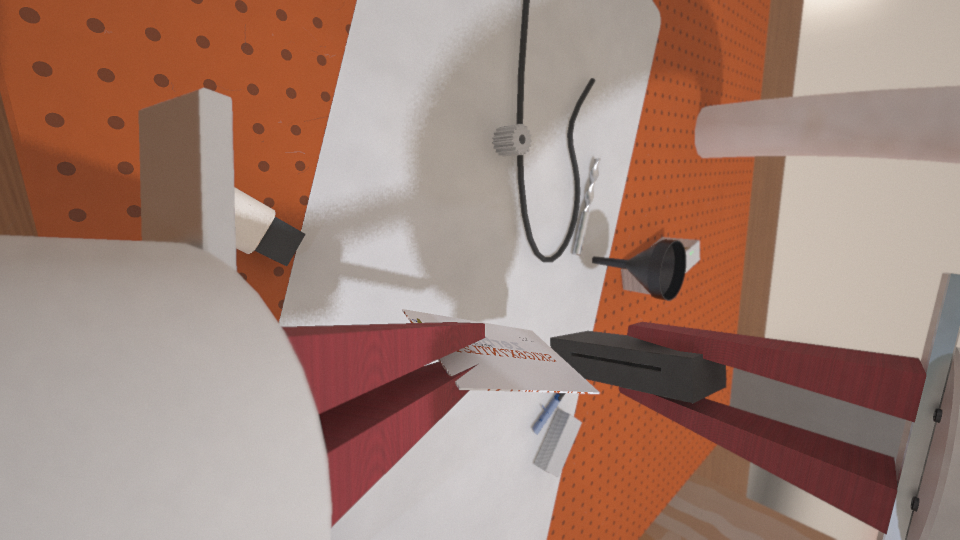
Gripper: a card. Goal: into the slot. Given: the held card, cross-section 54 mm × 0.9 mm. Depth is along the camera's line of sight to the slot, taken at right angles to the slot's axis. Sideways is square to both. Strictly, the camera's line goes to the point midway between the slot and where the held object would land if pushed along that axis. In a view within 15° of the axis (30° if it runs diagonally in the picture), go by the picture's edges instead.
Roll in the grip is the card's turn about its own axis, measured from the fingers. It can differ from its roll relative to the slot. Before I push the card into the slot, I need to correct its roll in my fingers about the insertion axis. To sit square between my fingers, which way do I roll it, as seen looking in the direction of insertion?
Counterclockwise
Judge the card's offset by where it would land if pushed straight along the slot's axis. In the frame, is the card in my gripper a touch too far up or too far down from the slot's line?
up
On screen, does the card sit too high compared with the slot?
Yes
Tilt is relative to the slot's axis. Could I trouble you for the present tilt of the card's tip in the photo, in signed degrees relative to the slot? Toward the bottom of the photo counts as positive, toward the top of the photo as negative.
+12°
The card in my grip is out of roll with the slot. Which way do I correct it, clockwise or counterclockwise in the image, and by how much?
Counterclockwise, by 28°.
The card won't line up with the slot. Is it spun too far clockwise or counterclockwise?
It's spun 28° too far clockwise.
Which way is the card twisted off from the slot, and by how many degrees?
Clockwise, 28°
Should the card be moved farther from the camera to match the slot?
No
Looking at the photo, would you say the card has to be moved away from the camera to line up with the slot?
No
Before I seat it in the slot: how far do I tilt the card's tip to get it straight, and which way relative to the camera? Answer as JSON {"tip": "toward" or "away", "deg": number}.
{"tip": "toward", "deg": 5}
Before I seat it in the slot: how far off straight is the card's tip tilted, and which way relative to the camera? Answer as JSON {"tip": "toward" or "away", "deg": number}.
{"tip": "away", "deg": 5}
